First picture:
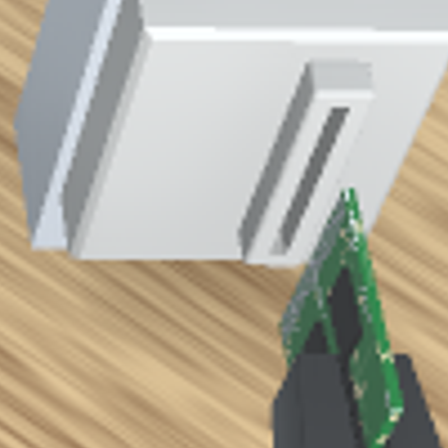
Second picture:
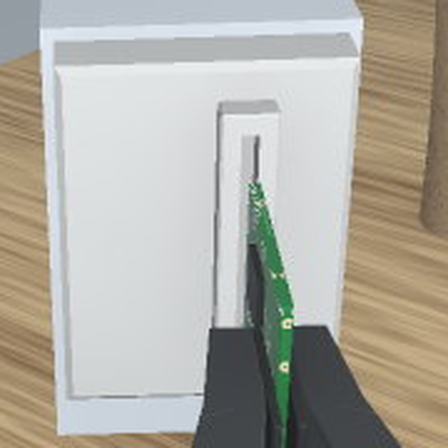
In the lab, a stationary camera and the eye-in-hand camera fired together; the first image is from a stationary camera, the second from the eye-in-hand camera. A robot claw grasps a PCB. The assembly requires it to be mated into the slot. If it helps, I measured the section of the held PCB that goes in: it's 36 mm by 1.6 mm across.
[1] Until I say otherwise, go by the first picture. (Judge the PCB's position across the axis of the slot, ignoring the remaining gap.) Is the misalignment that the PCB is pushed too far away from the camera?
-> Yes
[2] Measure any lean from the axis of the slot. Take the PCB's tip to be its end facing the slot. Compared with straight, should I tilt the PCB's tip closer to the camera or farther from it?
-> Farther from the camera.
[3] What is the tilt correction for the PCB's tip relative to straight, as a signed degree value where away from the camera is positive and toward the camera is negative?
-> +2°
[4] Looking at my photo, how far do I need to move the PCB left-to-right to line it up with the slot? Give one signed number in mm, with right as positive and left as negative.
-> +1.1 mm
